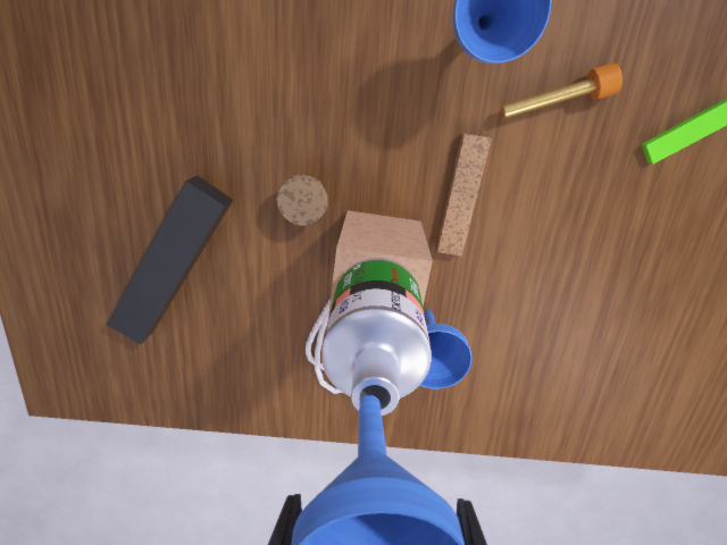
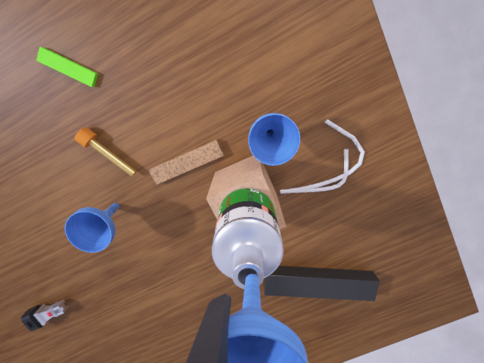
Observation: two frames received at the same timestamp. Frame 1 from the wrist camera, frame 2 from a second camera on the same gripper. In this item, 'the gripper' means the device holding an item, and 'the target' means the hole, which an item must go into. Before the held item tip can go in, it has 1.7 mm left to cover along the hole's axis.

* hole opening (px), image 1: [375, 397]
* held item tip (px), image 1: [369, 403]
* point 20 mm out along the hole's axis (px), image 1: [374, 433]
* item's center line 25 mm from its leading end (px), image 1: [372, 449]
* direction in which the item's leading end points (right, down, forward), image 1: [-0.02, -0.38, 0.92]
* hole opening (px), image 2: [248, 276]
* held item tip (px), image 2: [252, 279]
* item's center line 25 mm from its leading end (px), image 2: [251, 307]
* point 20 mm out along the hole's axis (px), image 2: [248, 299]
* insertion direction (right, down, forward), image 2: [0.01, -0.32, 0.95]
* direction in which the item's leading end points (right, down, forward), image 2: [0.04, -0.27, 0.96]
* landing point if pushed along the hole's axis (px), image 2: [252, 278]
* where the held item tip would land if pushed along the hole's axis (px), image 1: [369, 401]
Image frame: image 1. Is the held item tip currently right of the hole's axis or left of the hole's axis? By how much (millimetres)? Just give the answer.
2.1 mm left
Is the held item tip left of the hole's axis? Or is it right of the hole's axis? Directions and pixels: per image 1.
left
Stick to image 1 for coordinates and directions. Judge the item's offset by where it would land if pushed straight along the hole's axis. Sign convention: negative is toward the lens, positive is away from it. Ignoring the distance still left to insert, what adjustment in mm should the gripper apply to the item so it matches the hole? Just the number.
-1.7
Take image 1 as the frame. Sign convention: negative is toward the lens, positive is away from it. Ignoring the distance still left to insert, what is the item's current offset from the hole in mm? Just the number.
1.7
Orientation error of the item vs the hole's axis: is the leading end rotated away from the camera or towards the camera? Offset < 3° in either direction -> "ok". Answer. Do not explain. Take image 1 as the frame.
ok
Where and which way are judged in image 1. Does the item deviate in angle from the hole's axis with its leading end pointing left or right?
left
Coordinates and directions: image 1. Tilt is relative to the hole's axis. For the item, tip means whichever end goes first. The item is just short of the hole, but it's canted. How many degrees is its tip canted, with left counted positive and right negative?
+4°
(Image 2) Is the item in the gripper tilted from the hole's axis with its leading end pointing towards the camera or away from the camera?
away
